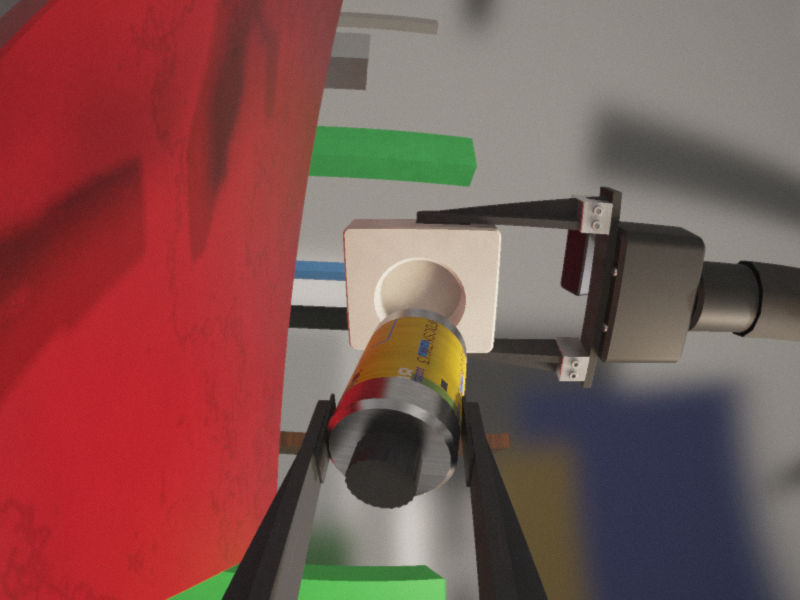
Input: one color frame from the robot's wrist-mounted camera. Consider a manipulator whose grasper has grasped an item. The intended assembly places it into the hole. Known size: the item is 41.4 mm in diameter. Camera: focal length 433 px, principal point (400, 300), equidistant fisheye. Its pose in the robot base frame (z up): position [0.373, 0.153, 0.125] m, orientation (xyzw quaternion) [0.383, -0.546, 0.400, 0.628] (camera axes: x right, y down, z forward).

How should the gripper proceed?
Swing the item's tail end 5 deg to the right, pivoting on its leading end. Move the item 2 mm away from the viewer. Then slide it straight in.
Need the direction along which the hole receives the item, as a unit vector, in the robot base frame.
[0.00, -0.99, 0.17]
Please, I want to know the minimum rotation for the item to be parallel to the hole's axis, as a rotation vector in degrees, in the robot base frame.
[5, 0, -2]
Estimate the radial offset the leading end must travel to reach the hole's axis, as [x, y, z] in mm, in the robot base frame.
[-2.2, -0.2, -1.5]
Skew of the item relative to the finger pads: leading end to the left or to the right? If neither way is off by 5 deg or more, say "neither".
right
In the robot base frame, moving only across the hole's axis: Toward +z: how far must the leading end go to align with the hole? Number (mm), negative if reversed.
-1
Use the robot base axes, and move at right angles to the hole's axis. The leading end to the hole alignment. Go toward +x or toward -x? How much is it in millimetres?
-x, 2 mm
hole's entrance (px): (419, 301)
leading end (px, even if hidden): (418, 350)
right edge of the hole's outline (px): (462, 305)
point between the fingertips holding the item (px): (398, 409)
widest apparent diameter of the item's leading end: 87 px
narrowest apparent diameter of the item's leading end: 75 px
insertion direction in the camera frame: [0.08, -0.37, 0.92]
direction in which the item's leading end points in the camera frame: [0.17, -0.39, 0.91]
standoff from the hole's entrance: 60 mm
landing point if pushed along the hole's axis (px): (423, 298)
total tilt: 5 deg
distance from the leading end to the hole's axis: 3 mm
